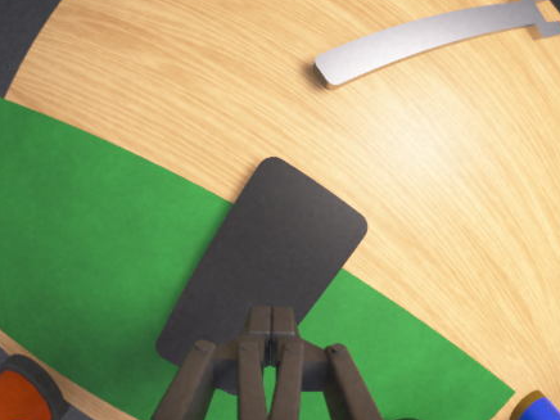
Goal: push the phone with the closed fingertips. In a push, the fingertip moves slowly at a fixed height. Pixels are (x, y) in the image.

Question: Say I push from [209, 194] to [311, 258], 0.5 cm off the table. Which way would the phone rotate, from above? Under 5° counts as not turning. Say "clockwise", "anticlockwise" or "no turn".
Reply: clockwise

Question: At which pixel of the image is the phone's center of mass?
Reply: [251, 290]

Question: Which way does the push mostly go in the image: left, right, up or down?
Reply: right
